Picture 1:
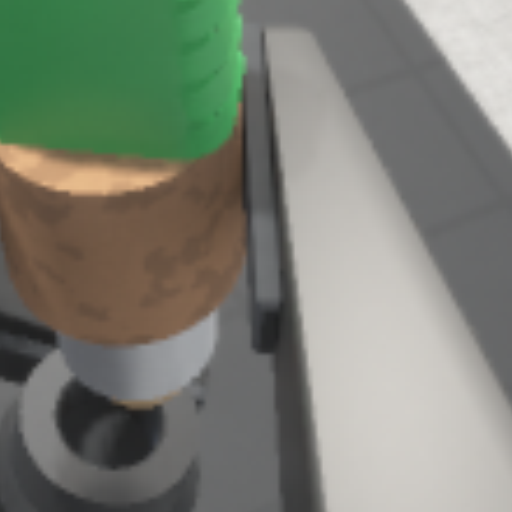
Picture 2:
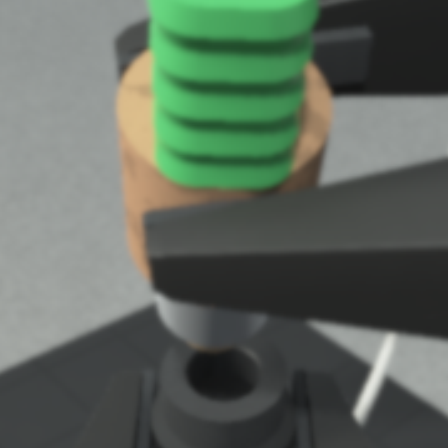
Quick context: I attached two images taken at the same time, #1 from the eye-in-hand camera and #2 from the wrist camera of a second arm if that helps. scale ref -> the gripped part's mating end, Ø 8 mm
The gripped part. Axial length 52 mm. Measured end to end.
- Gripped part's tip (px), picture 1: (142, 364)
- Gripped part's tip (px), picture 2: (212, 322)
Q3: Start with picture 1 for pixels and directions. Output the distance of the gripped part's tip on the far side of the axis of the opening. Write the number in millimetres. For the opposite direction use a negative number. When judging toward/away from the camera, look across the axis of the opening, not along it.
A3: 1
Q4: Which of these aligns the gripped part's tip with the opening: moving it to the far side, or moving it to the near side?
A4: Near side
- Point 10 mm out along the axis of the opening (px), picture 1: (130, 354)
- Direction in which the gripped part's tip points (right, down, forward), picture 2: [-0.04, 0.54, 0.84]
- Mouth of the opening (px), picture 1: (110, 418)
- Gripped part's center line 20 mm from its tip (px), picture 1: (122, 218)
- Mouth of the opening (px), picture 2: (223, 371)
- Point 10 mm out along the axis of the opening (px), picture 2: (223, 311)
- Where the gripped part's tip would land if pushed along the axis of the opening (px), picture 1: (127, 408)
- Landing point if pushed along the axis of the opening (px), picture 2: (213, 363)
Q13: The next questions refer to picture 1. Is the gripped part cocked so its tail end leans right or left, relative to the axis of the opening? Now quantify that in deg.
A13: 13° left
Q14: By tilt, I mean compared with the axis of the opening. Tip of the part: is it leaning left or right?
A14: Right.
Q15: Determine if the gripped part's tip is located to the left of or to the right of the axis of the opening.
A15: Right
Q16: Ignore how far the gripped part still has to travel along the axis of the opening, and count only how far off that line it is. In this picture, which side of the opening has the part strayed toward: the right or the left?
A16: It has strayed toward the right.
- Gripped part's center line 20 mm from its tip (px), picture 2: (218, 215)
